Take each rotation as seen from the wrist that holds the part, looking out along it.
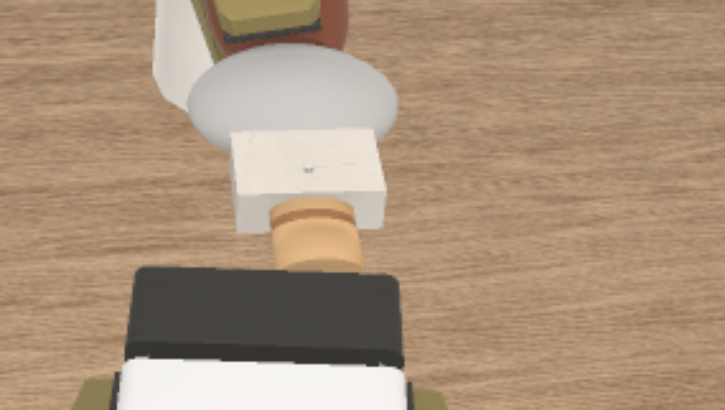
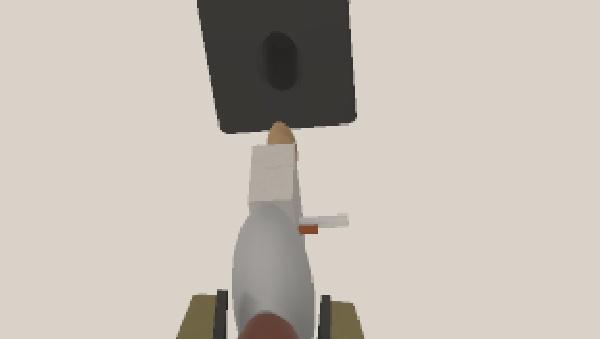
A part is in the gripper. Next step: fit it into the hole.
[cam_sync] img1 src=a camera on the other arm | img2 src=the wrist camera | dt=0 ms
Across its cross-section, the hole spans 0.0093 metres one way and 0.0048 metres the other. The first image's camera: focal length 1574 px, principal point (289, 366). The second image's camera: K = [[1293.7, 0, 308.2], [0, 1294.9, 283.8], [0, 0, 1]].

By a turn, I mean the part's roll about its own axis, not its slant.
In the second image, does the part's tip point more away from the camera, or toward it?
Away

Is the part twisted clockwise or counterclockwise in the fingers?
Counterclockwise

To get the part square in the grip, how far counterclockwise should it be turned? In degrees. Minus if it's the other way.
-8
